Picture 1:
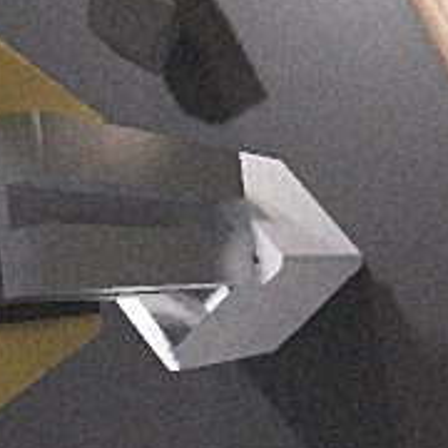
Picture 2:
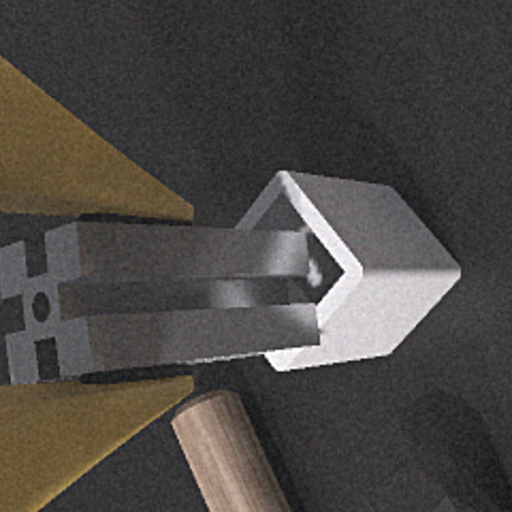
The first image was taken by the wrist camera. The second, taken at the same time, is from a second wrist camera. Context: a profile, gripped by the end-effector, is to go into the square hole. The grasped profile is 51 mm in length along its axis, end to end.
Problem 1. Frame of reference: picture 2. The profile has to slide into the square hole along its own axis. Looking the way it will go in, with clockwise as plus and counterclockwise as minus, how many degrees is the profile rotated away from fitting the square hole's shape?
+34°
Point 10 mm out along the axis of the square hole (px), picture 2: [243, 271]
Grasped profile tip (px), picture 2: [269, 297]
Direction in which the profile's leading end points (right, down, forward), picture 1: [0.25, 0.03, 0.97]
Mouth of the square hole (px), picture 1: [177, 255]
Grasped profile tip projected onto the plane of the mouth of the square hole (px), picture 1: [191, 225]
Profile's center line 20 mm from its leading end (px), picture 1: [122, 221]
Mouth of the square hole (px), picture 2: [279, 270]
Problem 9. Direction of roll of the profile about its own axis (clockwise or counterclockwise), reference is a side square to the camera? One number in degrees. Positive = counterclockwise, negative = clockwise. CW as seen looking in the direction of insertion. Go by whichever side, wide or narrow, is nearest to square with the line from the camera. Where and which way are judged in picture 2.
7
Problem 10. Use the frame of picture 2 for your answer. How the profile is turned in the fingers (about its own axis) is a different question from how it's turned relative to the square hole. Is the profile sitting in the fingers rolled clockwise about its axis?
No
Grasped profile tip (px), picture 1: [190, 225]
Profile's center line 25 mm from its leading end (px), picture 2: [172, 301]
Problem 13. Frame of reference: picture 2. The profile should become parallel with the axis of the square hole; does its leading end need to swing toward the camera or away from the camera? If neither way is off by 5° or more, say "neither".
neither
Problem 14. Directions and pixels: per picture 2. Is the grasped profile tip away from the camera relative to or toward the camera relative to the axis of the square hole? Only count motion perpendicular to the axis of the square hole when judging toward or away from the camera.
Away
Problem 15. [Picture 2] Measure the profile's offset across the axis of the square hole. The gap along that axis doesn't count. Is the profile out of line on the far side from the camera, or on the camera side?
On the far side from the camera, 2.4 mm.
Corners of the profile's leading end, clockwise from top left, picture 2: [223, 252], [305, 232], [320, 344], [237, 358]
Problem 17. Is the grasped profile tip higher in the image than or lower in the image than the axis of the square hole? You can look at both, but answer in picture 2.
Lower
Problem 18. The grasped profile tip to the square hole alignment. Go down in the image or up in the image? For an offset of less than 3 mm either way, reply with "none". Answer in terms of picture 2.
Up
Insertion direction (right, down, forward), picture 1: [0.25, 0.03, 0.97]
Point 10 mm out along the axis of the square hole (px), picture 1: [145, 255]
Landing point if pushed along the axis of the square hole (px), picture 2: [270, 297]
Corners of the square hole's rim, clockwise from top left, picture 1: [181, 163], [260, 260], [175, 347], [101, 251]
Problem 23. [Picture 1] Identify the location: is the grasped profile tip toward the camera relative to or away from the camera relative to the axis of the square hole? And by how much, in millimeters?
2.3 mm toward
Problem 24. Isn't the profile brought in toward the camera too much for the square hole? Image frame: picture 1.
Yes
